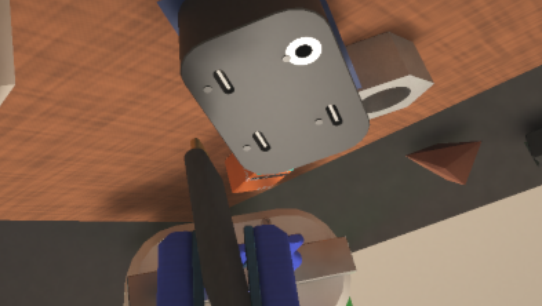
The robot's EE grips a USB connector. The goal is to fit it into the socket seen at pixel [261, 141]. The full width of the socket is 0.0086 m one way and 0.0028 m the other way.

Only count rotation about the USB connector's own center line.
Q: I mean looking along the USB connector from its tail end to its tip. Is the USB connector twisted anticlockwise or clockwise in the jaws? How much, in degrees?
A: 21.0° anticlockwise

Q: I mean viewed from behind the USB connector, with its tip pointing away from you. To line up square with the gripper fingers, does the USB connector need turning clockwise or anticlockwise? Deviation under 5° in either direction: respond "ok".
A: Clockwise
